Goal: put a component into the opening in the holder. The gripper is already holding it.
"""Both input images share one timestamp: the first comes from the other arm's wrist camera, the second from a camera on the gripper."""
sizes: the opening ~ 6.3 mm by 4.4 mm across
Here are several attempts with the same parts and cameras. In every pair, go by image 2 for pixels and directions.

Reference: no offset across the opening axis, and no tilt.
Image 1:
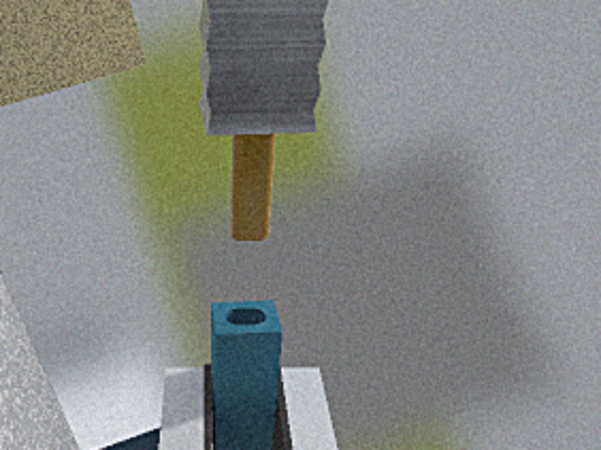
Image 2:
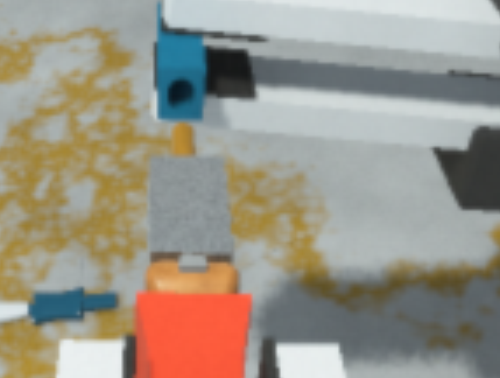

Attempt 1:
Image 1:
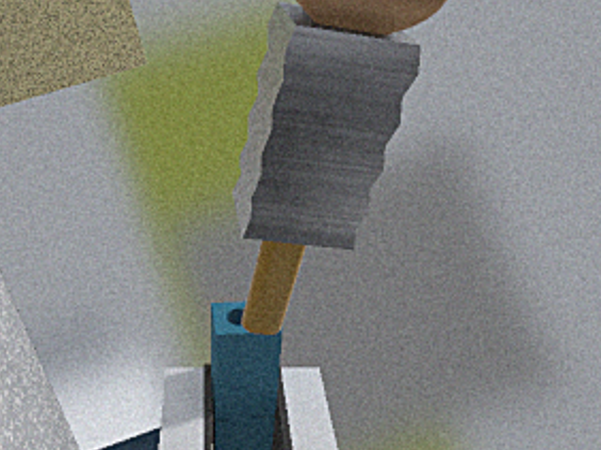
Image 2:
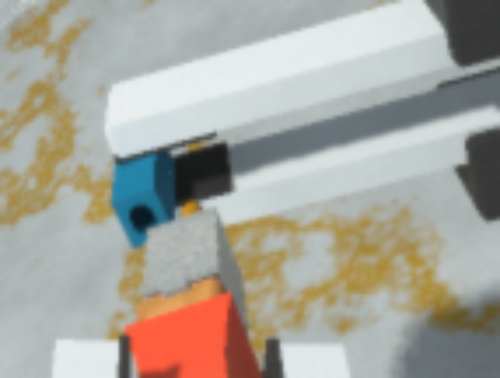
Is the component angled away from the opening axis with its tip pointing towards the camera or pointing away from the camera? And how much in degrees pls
9° away
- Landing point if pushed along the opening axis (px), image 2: (194, 199)
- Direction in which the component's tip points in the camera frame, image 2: [0.05, -0.36, 0.93]

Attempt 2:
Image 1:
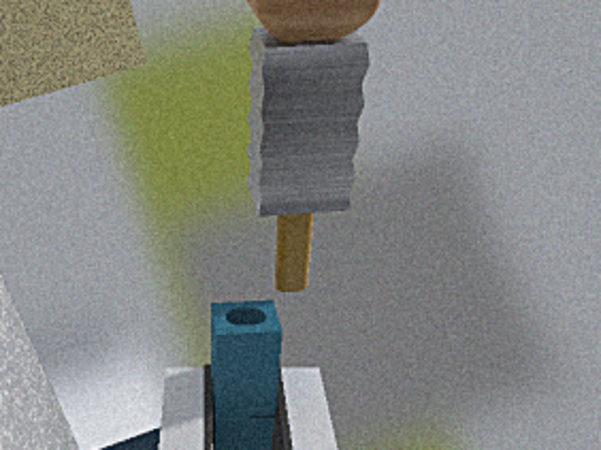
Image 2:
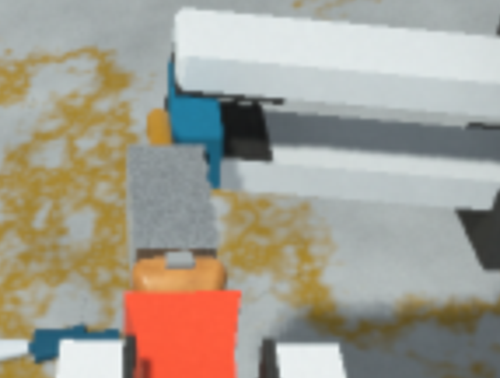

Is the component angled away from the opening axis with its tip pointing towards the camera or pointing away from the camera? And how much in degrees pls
2° towards
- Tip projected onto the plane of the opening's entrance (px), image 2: (158, 119)
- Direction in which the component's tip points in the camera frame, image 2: [-0.04, -0.61, 0.79]
